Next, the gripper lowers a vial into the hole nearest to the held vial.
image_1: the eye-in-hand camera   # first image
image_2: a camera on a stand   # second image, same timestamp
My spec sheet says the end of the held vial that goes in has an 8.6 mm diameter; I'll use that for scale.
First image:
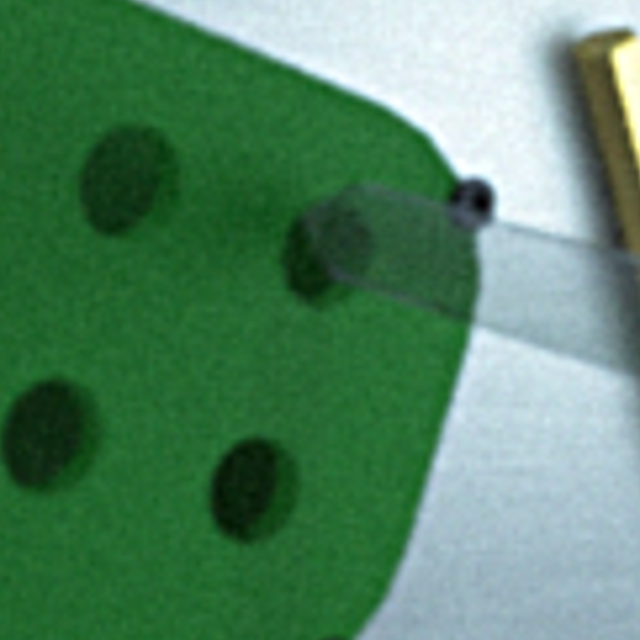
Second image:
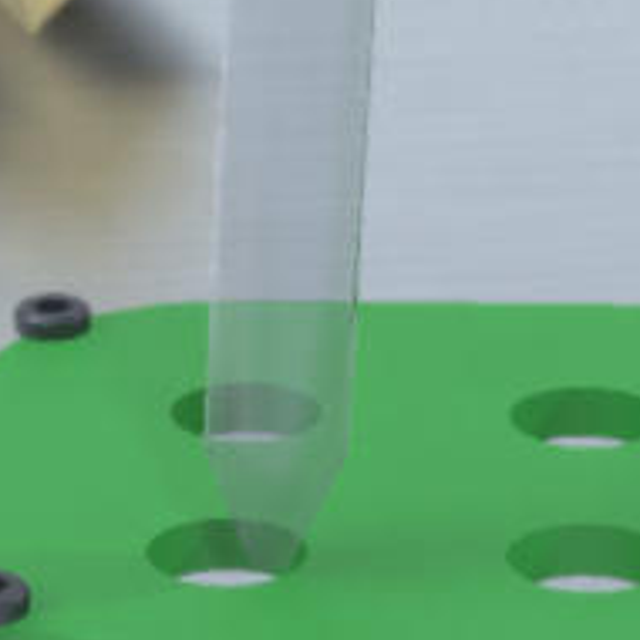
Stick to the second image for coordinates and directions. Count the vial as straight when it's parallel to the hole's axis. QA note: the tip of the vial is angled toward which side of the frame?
Left

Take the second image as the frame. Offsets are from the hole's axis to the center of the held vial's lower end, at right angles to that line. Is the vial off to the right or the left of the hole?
It's off to the right.

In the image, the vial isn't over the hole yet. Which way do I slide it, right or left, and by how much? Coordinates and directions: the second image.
Left, 3 mm

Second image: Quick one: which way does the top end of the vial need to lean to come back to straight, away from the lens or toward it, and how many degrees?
Toward the lens, 2°

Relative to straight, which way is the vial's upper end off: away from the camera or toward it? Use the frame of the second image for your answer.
Its upper end is off away from the camera.

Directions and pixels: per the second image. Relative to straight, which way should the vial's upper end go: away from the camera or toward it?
Its upper end should go toward the camera.

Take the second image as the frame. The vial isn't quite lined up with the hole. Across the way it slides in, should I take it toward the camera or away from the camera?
away

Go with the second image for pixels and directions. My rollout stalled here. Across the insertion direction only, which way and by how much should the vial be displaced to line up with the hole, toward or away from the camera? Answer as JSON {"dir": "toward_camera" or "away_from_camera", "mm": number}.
{"dir": "away_from_camera", "mm": 3}
